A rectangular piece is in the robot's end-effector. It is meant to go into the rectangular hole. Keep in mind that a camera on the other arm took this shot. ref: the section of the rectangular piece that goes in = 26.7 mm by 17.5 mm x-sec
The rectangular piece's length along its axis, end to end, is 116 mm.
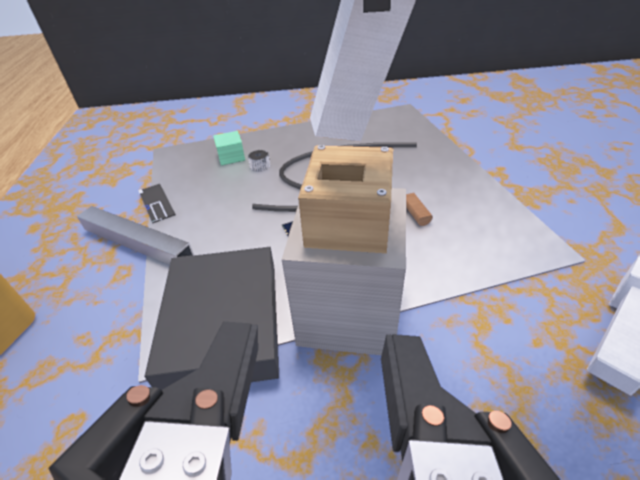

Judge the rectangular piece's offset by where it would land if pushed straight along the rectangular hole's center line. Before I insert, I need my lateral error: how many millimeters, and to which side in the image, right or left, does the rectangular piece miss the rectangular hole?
3 mm, left
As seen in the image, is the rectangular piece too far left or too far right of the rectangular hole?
Too far left
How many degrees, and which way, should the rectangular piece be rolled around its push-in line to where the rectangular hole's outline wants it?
20° clockwise.
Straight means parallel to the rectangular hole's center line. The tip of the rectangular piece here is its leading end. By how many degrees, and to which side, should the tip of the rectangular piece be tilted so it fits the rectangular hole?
17° to the right
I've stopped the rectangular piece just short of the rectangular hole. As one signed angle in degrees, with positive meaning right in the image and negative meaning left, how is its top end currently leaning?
17°
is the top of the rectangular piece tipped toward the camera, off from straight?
yes
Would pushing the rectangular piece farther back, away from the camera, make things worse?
Yes
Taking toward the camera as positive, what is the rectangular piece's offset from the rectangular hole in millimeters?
-5 mm
